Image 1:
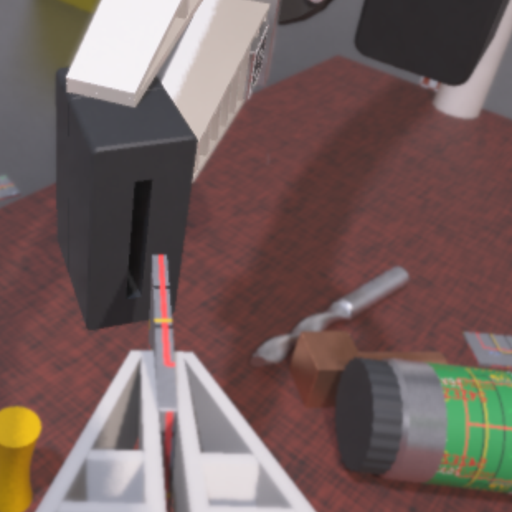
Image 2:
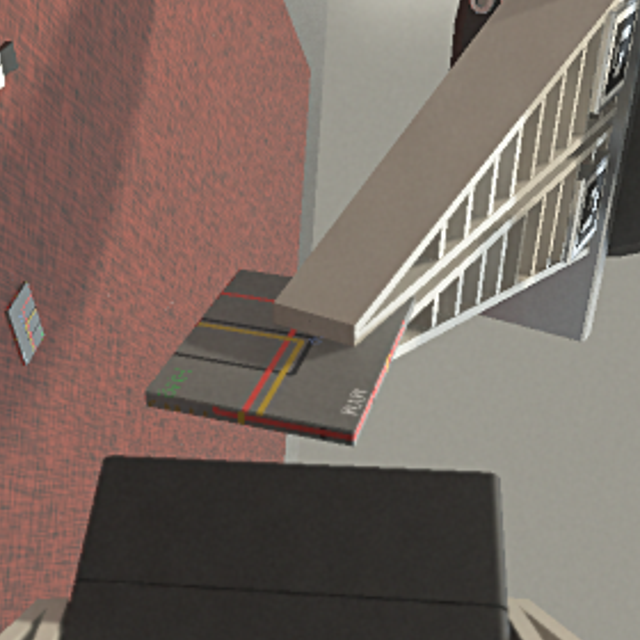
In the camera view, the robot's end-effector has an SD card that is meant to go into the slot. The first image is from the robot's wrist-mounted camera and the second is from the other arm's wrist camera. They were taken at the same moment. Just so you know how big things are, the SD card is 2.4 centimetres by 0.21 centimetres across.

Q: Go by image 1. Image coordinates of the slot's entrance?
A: (138, 243)
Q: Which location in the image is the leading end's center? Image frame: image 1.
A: (156, 322)
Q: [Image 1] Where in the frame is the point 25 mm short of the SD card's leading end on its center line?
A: (161, 445)
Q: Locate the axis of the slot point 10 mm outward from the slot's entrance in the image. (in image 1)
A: (158, 287)
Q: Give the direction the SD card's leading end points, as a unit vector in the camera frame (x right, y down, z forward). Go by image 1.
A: [0.02, -0.44, 0.90]
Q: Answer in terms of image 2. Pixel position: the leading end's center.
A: (246, 419)
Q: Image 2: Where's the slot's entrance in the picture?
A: (298, 507)
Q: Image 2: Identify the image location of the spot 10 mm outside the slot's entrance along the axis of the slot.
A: (305, 428)
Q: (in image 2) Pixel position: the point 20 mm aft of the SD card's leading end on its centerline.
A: (299, 331)
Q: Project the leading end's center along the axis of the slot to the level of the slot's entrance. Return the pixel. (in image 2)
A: (234, 504)
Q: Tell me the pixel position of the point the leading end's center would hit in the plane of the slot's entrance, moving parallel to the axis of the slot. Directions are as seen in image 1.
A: (134, 273)
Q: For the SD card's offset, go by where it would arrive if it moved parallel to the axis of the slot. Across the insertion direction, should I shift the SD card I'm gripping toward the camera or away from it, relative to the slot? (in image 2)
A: I should shift it toward the camera.
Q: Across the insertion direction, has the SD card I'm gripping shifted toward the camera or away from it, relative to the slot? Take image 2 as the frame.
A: It has shifted away from the camera.
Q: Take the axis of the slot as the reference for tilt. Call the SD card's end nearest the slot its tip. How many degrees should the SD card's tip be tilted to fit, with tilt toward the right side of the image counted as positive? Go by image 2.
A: 14°
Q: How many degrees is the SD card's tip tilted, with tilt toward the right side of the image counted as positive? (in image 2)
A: -14°
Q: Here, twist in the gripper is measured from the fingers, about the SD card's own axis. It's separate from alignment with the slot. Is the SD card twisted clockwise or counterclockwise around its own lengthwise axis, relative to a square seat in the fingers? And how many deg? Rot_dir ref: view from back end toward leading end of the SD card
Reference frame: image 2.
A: 0 degrees
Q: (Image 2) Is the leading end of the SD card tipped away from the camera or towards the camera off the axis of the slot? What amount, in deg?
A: towards, 16 degrees
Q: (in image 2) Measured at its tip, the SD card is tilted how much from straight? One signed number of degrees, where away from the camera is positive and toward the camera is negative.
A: -16°
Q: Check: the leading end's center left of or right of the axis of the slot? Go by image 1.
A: left
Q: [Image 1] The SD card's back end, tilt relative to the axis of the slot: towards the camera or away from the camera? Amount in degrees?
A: towards, 18 degrees
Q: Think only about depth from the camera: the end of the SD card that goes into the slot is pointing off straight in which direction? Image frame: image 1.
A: Away from the camera
